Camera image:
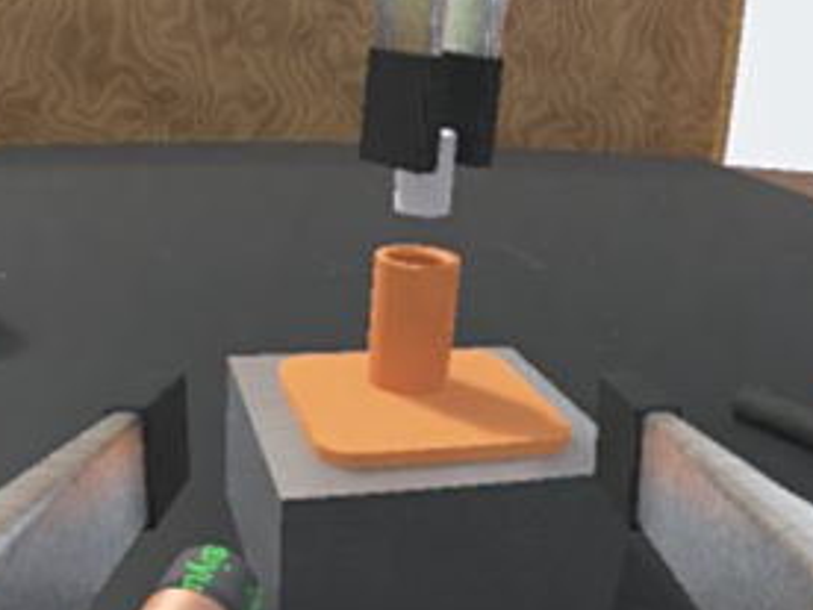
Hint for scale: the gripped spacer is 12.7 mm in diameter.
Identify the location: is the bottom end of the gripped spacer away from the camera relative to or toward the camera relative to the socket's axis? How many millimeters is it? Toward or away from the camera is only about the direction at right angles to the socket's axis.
Can't tell exactly from this view: probably between 5.0 mm toward and 6.0 mm away. I'd look again from closer, or from another side.
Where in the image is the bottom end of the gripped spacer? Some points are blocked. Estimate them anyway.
(421, 210)
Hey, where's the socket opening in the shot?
(417, 256)
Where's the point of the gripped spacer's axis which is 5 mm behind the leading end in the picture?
(423, 188)
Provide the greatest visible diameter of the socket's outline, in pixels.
60 px
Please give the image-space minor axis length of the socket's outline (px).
15 px
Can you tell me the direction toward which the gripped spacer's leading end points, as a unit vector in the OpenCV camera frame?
[-0.07, 0.93, 0.36]
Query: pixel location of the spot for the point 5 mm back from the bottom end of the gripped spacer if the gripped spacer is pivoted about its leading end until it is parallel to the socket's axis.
(423, 188)
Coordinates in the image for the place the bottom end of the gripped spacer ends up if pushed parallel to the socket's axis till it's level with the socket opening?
(417, 256)
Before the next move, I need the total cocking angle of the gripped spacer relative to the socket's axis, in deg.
0°
